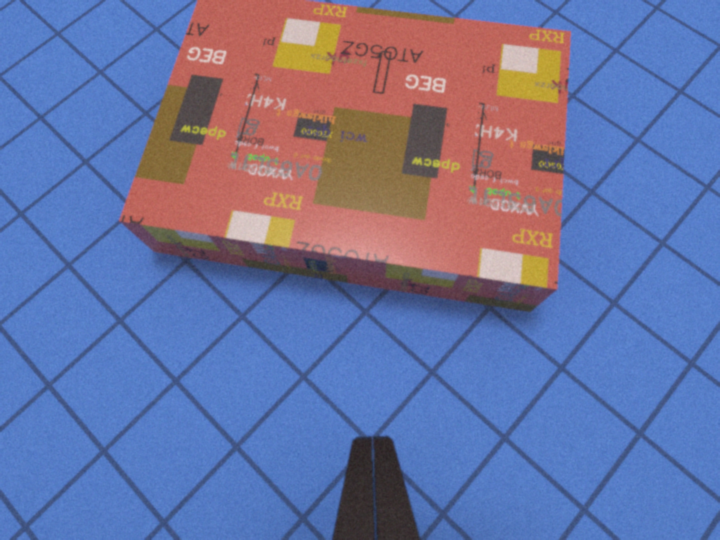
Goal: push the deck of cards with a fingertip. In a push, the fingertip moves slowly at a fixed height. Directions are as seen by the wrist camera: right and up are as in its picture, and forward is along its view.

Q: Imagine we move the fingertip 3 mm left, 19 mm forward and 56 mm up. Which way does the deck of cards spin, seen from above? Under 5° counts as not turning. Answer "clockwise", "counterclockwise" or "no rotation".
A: no rotation
